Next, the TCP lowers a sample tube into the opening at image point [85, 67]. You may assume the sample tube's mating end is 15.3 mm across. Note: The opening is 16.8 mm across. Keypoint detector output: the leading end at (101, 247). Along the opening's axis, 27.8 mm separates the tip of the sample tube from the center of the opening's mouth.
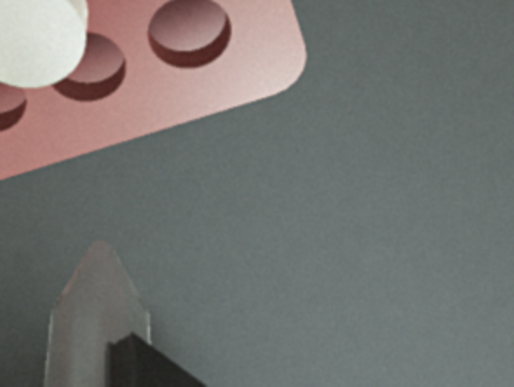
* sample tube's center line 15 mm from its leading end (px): (99, 326)
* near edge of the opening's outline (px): (86, 31)
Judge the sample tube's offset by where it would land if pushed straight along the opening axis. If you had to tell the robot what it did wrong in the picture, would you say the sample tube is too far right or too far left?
I'd say it's too far right.
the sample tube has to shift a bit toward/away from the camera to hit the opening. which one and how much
toward, 19 mm
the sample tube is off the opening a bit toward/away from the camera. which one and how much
away, 19 mm
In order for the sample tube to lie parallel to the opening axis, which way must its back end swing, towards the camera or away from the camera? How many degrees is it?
0.0°
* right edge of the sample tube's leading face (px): (112, 248)
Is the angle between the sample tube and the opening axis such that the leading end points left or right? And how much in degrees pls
0.0°
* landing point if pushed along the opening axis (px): (103, 143)
